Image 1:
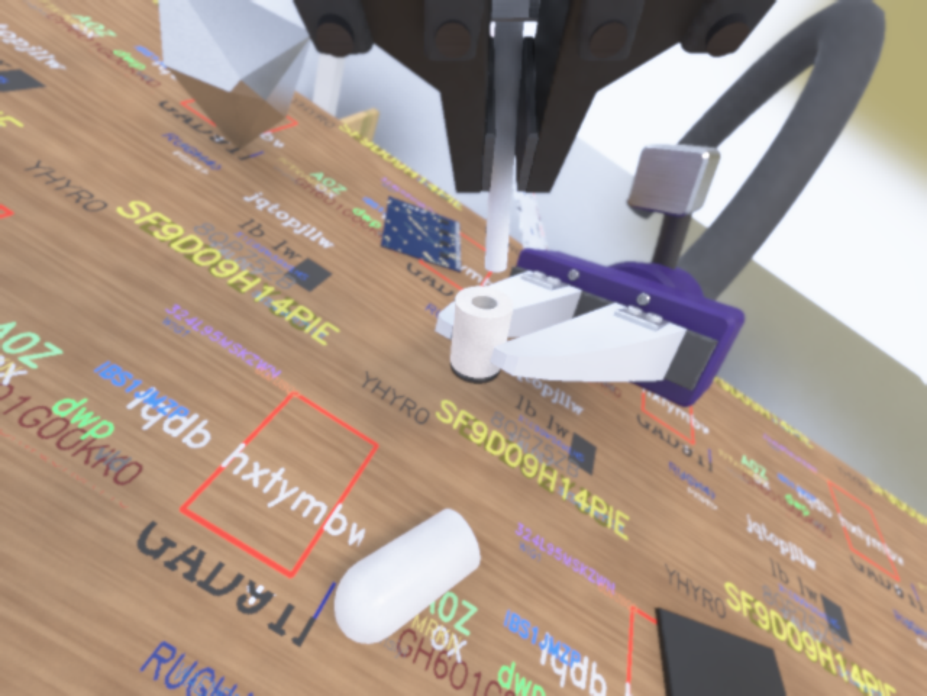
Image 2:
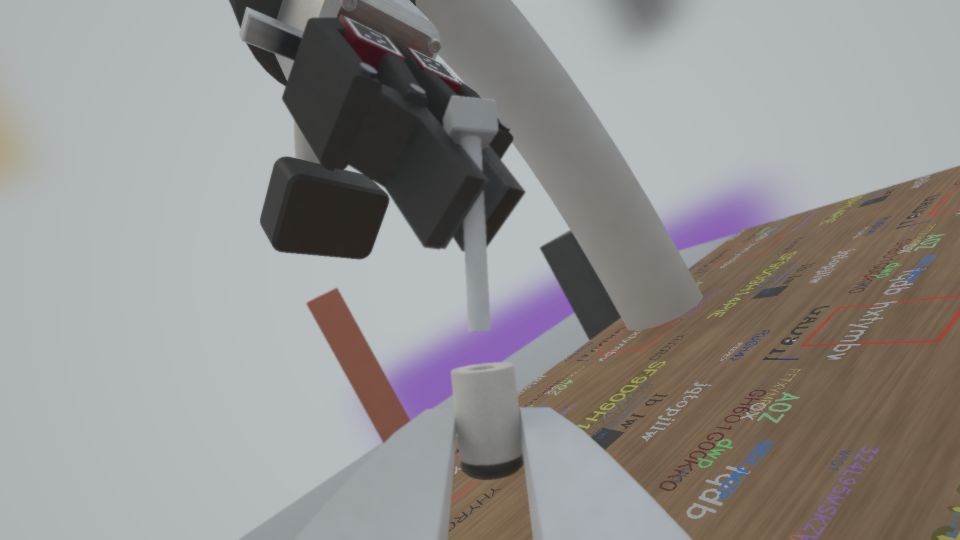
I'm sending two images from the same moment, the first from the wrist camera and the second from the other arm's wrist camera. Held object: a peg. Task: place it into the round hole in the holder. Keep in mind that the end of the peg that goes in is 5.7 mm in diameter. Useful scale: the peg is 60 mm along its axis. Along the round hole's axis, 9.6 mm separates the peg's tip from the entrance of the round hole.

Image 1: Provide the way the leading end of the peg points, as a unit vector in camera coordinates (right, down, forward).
[0.00, 0.78, 0.63]

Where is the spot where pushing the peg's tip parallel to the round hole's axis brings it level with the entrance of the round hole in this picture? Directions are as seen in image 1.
(491, 297)

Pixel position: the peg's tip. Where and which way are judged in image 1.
(495, 266)

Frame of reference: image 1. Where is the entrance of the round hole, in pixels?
(484, 301)

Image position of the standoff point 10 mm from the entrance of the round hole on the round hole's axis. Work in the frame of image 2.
(478, 328)

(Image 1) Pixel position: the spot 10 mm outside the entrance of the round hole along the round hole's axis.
(488, 269)

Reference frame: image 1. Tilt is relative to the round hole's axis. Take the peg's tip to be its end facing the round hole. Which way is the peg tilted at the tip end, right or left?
Right

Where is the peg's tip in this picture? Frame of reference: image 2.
(479, 330)

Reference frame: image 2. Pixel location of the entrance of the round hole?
(482, 367)

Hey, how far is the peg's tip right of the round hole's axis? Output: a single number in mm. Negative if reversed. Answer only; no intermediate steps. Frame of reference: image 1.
1.7

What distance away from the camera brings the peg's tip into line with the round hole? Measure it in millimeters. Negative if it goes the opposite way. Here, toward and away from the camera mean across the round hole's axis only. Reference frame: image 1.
-2.8

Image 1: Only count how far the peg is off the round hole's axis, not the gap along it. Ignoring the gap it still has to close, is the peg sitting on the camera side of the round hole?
No

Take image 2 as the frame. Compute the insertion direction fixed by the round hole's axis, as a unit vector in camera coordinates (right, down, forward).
[0.11, 0.99, -0.08]

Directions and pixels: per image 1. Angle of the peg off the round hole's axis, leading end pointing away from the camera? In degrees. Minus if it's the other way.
1

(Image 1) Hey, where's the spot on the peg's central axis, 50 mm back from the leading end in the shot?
(509, 29)

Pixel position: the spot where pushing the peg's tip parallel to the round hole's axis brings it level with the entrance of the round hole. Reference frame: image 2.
(483, 369)

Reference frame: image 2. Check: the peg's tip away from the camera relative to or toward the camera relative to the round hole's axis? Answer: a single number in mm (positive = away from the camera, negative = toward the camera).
-3.2

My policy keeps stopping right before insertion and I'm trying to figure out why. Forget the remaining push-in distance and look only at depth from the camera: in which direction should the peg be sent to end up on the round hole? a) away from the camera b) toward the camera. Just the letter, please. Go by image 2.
a

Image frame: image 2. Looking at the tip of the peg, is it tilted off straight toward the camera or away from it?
Toward

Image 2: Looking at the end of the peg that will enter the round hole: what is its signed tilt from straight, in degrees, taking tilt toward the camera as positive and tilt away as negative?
4°
